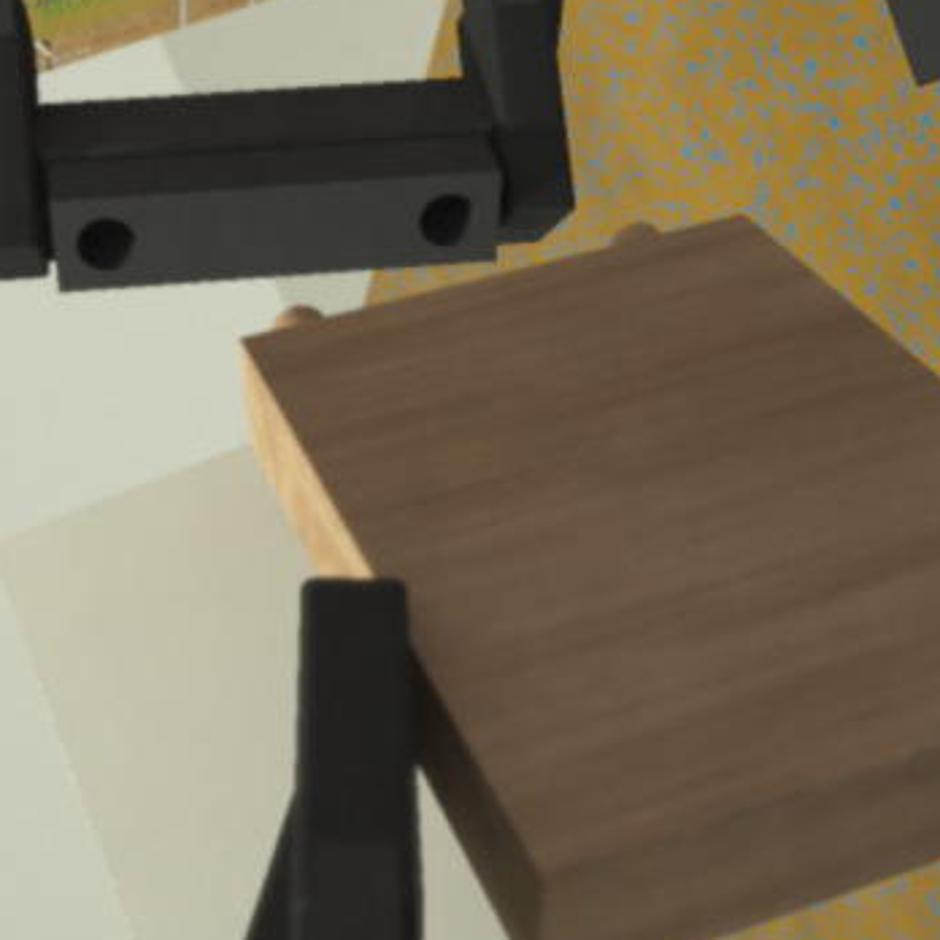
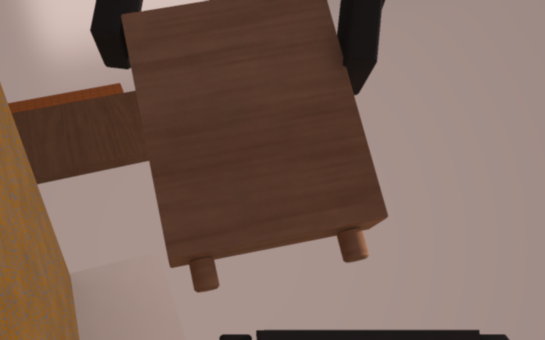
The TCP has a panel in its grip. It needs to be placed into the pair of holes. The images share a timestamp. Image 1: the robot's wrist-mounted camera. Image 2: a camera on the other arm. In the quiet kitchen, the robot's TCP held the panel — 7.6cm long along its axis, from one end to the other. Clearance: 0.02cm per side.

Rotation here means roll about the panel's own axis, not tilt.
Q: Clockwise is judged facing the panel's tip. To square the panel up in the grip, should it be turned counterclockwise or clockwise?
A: counterclockwise

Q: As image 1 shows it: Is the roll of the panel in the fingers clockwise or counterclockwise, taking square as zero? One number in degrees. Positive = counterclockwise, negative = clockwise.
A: 4
